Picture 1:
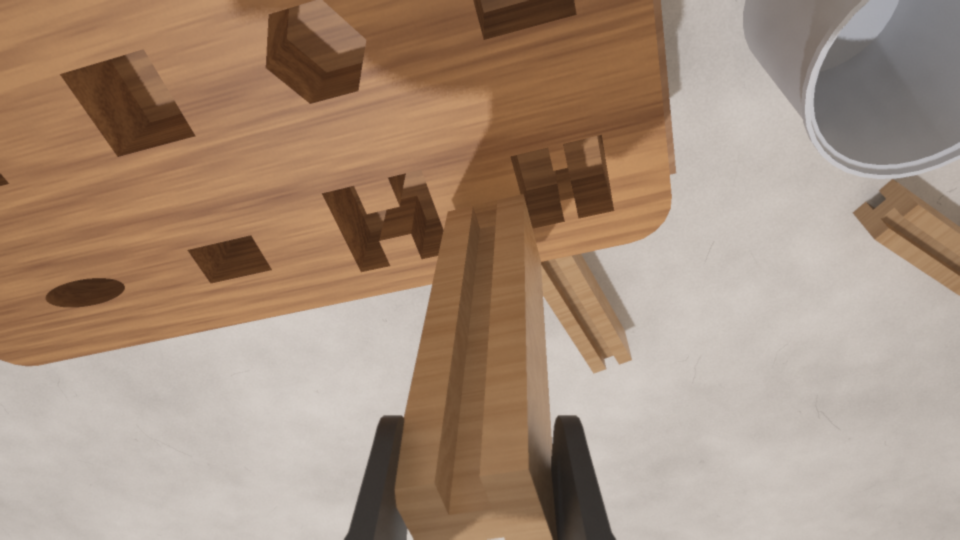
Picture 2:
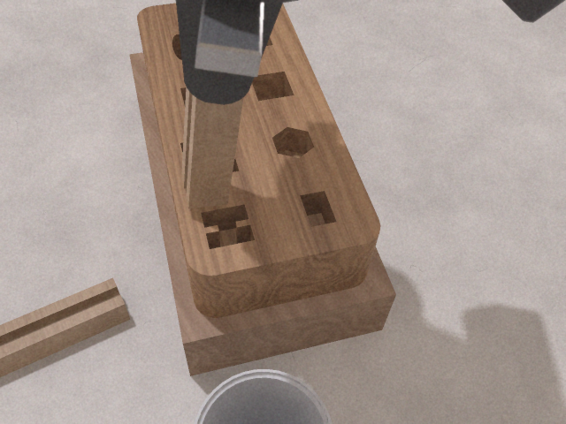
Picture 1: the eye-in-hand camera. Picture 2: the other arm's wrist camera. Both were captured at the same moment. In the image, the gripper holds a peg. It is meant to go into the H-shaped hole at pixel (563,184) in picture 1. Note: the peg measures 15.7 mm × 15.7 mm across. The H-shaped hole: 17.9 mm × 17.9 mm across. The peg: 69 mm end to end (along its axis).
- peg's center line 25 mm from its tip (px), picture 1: (490, 305)
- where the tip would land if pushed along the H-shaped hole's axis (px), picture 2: (205, 198)
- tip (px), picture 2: (204, 191)
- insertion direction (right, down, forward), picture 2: [-0.04, 0.59, 0.81]
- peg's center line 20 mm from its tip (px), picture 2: (207, 157)
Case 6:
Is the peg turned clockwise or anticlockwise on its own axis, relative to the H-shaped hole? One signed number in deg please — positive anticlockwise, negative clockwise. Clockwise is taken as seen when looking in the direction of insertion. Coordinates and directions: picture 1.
0
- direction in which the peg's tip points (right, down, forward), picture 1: [0.05, -0.52, 0.85]
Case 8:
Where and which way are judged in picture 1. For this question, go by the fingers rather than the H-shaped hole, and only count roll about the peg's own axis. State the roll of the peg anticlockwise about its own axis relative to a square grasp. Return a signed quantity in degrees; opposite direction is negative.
+15
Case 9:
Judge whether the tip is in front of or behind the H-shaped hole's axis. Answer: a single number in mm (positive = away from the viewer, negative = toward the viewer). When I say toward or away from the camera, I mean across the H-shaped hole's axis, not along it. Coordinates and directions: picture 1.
+8.0
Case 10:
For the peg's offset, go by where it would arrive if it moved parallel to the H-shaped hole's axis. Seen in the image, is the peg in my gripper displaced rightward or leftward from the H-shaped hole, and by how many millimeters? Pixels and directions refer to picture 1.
Leftward, 14.9 mm
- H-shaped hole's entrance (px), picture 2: (227, 226)
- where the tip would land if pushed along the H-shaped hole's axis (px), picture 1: (494, 224)
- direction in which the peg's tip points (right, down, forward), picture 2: [-0.16, 0.62, 0.77]
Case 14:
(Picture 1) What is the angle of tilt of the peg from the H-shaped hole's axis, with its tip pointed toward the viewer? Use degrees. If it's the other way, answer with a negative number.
-7
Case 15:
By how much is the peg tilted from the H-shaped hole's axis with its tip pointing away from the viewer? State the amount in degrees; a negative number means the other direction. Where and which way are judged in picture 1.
+7
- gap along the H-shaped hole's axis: 4.3 mm
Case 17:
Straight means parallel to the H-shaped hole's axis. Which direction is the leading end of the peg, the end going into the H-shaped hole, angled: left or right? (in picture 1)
right
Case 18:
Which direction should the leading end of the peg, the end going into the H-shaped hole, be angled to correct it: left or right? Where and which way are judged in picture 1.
left
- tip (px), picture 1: (495, 236)
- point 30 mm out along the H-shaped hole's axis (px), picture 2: (224, 177)
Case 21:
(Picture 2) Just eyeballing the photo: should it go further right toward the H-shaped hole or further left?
It should go further right.
